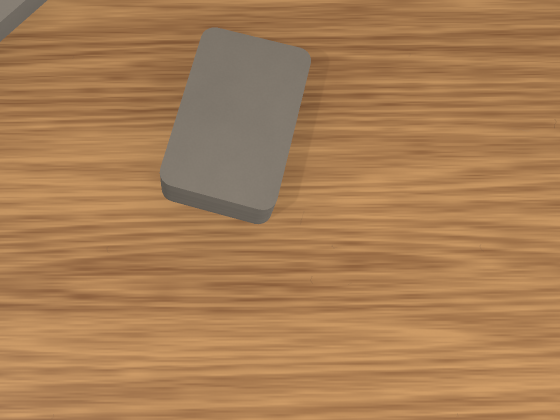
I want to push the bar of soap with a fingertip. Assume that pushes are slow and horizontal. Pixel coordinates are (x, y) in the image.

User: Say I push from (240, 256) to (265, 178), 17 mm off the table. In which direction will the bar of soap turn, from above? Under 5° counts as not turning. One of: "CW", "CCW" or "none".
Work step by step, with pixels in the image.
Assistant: In the image, it goes mostly up.
The center of mass is at (235, 124). Projected to the push's height, it's at (236, 119).
The push's line passes right of the center of mass.
Pushing up, right of the center of mass, turns it counterclockwise.
Answer: CCW
